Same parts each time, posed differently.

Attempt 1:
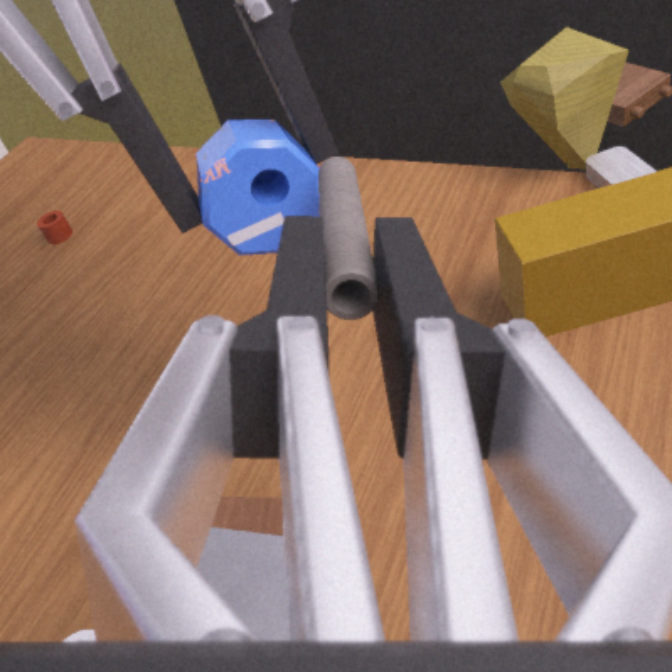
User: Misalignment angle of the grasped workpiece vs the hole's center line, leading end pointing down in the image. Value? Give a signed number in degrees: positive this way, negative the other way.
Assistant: -1

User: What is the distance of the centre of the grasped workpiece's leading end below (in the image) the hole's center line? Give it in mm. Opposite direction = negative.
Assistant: -6
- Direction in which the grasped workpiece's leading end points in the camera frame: [-0.02, -0.43, 0.90]

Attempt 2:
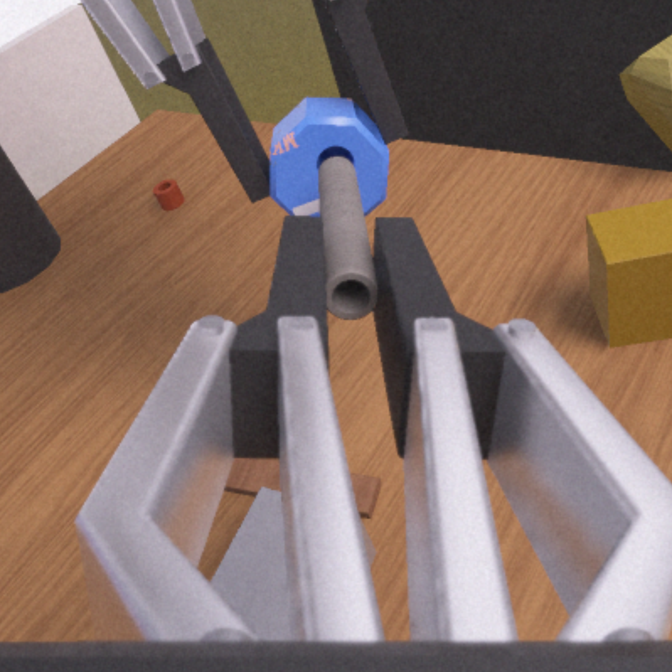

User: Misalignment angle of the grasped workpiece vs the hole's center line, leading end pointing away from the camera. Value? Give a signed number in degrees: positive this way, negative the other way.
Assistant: 0

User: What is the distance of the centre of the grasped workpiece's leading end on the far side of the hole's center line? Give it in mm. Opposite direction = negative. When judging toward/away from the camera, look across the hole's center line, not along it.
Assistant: 0
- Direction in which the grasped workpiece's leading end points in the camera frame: [-0.02, -0.43, 0.90]

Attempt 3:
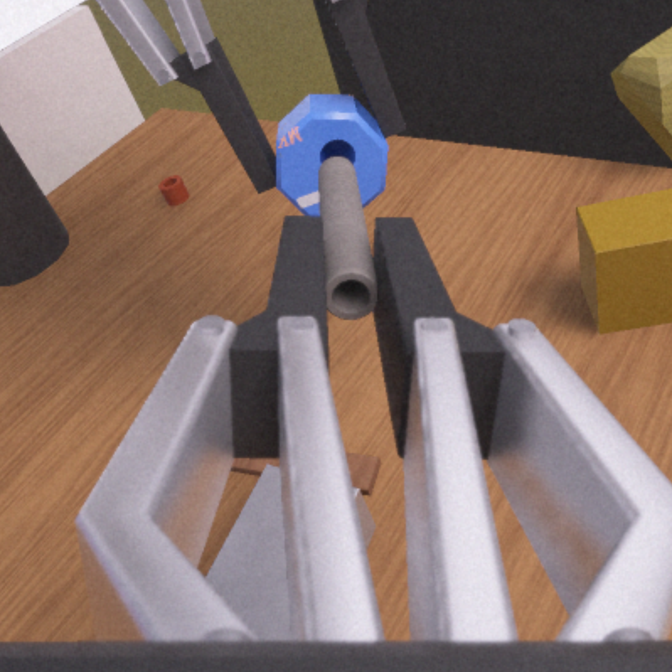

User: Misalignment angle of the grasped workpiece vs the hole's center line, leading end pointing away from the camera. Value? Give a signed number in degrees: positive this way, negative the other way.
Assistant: 0

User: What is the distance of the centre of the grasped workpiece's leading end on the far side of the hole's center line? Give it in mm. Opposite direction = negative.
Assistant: -2
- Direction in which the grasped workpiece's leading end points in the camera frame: [-0.02, -0.43, 0.90]
